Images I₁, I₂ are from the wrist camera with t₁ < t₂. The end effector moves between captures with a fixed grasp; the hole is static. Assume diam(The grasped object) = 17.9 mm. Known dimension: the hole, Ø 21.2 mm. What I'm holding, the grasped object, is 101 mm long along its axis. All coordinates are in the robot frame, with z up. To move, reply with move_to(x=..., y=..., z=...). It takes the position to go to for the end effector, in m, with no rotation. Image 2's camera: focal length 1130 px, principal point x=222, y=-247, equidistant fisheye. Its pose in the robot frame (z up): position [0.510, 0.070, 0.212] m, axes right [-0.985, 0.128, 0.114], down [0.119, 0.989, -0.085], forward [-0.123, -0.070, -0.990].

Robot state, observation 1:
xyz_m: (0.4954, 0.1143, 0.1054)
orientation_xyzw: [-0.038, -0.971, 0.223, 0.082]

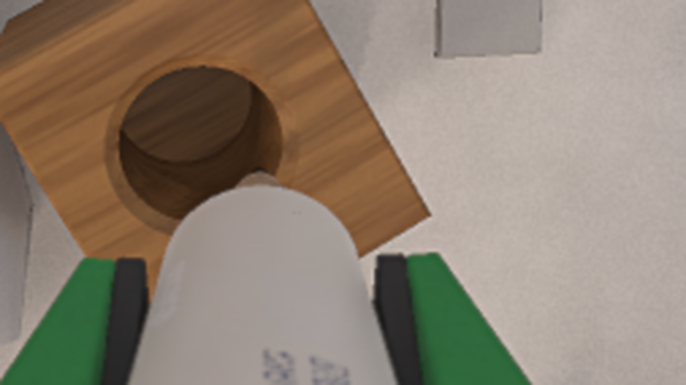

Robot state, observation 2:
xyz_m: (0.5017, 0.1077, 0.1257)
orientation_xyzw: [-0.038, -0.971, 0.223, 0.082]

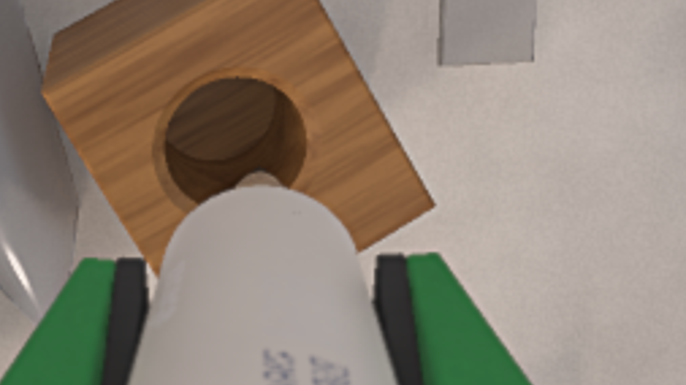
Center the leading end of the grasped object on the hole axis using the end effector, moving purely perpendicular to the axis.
move_to(x=0.5021, y=0.1099, z=0.1257)
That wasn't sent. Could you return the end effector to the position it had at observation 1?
move_to(x=0.4954, y=0.1143, z=0.1054)
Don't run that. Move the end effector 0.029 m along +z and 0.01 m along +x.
move_to(x=0.5117, y=0.1077, z=0.1547)
